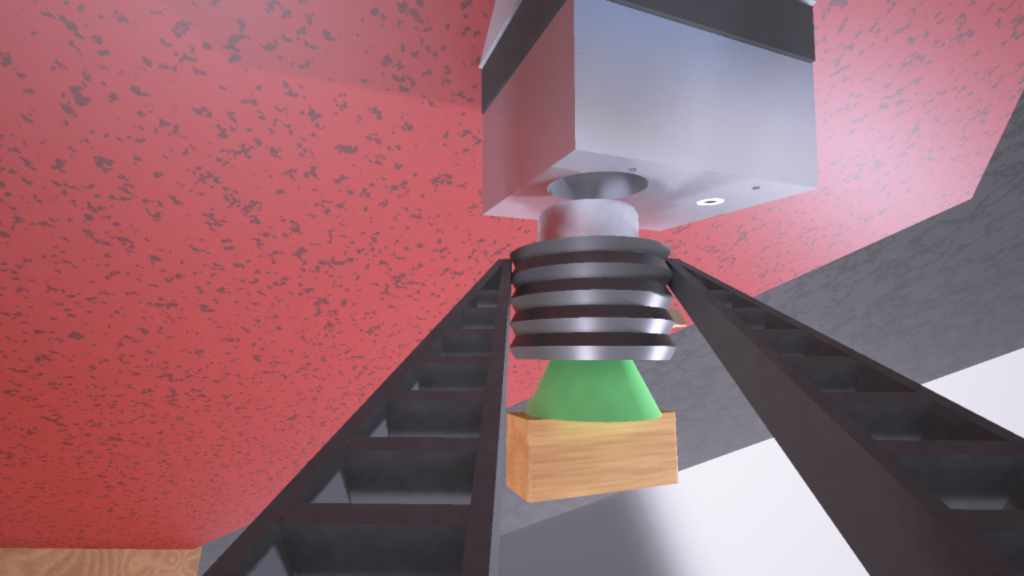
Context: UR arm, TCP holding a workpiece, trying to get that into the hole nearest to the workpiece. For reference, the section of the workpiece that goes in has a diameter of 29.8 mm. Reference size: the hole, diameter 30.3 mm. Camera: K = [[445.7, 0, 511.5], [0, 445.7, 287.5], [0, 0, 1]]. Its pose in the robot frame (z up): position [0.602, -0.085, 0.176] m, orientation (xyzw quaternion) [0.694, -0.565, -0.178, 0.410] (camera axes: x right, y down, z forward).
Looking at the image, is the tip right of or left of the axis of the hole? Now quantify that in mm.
3.1 mm left

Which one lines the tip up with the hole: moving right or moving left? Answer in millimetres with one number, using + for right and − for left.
3.1

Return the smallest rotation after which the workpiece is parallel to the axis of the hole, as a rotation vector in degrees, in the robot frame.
[1, -4, 1]

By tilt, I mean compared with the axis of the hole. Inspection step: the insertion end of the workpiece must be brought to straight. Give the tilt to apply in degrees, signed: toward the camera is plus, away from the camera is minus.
4.6°

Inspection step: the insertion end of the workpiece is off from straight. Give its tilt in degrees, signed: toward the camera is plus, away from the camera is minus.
-4.6°

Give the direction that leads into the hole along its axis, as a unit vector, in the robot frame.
[0.59, 0.00, -0.81]

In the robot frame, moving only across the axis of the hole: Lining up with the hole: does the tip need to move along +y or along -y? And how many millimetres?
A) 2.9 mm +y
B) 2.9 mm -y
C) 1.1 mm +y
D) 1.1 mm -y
B

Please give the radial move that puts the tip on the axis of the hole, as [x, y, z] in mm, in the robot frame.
[1.0, -2.9, 0.7]

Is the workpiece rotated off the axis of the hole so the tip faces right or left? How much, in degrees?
0.8 degrees left
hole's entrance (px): x=596, y=187
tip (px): x=586, y=214
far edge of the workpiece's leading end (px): x=587, y=227
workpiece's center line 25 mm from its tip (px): x=588, y=296
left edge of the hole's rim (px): x=547, y=190
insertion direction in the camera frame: [0.00, -1.00, 0.07]
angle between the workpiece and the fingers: 58.5 degrees
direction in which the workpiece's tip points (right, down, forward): [0.00, -0.99, 0.15]
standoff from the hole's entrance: 8.4 mm
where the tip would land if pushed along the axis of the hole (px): x=586, y=187
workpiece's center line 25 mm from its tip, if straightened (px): x=587, y=296
